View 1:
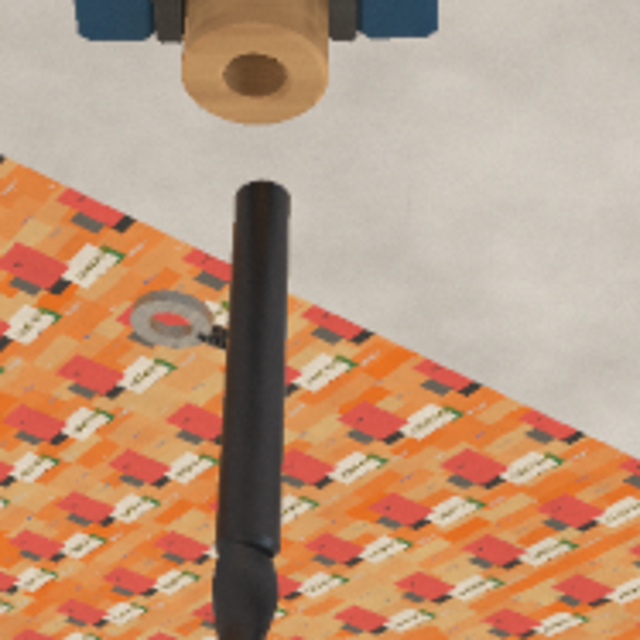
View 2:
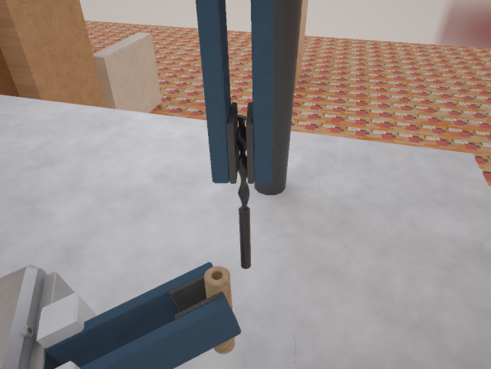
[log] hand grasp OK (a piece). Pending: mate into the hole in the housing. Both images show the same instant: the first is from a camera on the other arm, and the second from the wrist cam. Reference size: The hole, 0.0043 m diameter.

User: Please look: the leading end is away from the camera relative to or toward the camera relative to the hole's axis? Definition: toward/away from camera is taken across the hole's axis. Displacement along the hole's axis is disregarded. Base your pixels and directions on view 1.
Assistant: away

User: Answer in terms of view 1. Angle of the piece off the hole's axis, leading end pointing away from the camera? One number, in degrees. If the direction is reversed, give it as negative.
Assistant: 0
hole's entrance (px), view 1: (254, 79)
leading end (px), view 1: (263, 193)
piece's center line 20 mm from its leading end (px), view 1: (252, 440)
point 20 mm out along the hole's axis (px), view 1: (242, 330)
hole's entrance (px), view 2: (216, 274)
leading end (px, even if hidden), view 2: (246, 266)
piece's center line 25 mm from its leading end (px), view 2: (244, 214)
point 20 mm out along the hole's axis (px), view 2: (212, 234)
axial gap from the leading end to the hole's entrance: 0.2 mm
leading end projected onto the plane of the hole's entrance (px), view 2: (246, 266)
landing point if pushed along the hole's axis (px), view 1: (263, 191)
